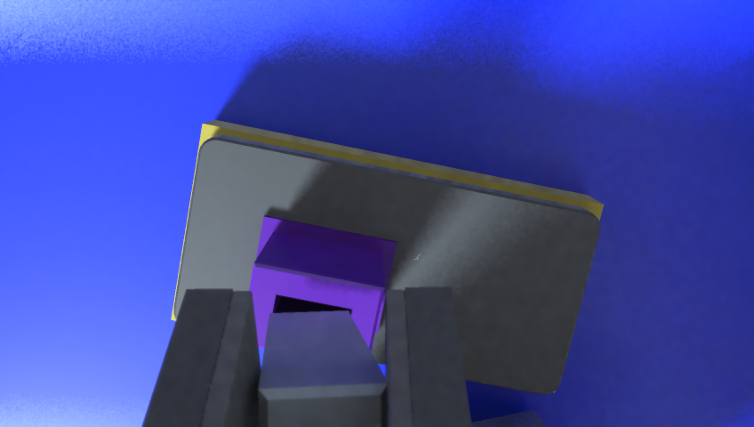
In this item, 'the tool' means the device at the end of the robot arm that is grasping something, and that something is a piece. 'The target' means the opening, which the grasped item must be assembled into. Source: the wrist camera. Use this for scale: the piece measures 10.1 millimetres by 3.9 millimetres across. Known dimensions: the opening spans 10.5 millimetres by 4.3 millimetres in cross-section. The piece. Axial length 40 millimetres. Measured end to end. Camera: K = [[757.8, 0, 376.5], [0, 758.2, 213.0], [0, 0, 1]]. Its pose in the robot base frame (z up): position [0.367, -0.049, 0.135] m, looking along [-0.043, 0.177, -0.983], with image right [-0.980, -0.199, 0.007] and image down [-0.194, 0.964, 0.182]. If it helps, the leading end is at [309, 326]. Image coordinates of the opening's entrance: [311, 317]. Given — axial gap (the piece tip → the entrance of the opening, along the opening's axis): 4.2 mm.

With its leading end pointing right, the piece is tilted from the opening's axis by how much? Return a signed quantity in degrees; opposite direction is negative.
-4
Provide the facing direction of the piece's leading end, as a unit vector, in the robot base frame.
[0.08, 0.18, -0.98]
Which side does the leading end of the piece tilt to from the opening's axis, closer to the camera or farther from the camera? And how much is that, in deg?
Farther, 11 degrees
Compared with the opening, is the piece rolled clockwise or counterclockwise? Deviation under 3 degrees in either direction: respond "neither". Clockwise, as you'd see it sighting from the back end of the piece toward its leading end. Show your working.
Across its leading end, its midline runs from [275, 327] to [342, 325]
Matched to the opening, that would run from [275, 320] to [341, 331]
So it's rolled about 12° counterclockwise
Final answer: Counterclockwise
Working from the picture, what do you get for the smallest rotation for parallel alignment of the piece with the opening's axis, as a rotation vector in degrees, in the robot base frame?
[-10, 4, 0]
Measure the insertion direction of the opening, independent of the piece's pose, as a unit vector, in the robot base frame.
[0.00, 0.00, -1.00]
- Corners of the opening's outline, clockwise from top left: [275, 294], [352, 309], [346, 339], [270, 324]
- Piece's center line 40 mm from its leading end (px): [324, 412]
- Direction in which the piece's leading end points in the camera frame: [-0.12, -0.02, 0.99]
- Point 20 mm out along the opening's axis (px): [297, 375]
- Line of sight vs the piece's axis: 10 degrees
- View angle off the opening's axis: 19 degrees
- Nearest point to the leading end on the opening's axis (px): [308, 327]
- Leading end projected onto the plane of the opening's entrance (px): [311, 315]
